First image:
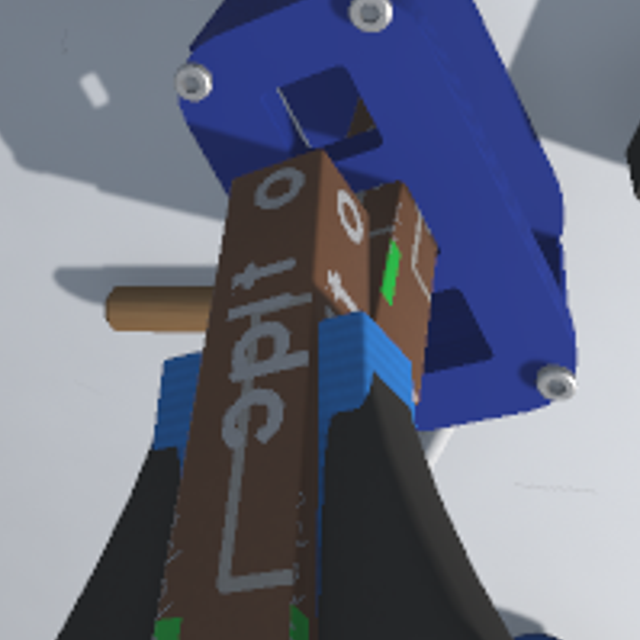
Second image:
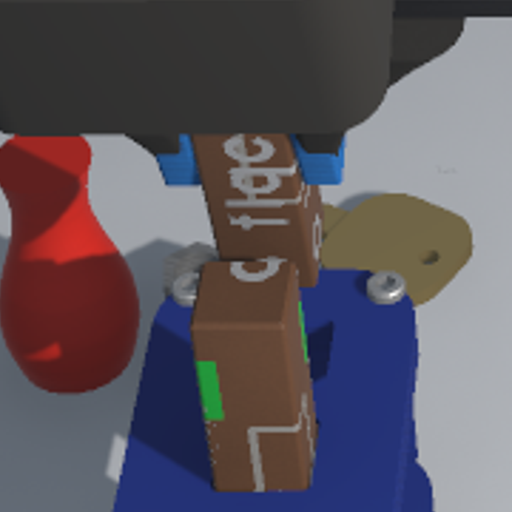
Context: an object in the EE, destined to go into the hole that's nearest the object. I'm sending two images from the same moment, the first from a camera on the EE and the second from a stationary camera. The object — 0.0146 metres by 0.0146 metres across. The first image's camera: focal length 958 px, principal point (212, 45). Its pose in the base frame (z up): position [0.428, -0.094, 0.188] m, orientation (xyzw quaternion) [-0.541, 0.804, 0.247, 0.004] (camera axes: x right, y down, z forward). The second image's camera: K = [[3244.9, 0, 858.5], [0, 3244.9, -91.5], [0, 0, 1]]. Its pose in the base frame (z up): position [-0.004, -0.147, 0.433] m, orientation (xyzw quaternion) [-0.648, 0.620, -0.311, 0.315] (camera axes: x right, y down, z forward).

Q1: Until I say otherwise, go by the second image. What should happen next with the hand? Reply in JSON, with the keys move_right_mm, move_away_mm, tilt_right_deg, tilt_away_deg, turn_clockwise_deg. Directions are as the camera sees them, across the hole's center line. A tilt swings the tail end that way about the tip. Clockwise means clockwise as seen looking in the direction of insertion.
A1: {"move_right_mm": -1.1, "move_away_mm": 0.4, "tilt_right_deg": 2, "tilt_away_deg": 14, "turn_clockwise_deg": 0}

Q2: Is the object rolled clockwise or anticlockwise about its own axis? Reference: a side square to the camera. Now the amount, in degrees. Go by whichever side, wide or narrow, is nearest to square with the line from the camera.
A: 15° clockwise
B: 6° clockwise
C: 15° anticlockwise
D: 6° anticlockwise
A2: A
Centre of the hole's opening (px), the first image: (321, 120)
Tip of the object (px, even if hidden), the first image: (300, 195)
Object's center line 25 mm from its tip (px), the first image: (287, 344)
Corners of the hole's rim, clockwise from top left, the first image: (258, 95), (343, 62), (386, 145), (300, 173)
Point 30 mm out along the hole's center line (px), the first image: (283, 222)
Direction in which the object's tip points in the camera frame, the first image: [0.14, -0.59, 0.80]
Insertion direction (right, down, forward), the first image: [0.27, -0.39, 0.88]
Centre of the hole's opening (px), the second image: (282, 353)
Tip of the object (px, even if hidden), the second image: (275, 250)
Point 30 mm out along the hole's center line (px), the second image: (264, 218)
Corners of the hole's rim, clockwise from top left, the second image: (240, 319), (335, 319), (325, 388), (227, 388)
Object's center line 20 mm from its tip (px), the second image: (260, 180)
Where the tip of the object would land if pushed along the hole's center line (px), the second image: (289, 354)
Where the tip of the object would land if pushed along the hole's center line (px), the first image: (328, 119)

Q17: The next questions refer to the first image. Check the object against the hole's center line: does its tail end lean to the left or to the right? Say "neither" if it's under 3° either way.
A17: Right

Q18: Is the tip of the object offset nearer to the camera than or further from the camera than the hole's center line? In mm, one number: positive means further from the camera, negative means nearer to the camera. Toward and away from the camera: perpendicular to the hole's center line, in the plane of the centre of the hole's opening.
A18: -1
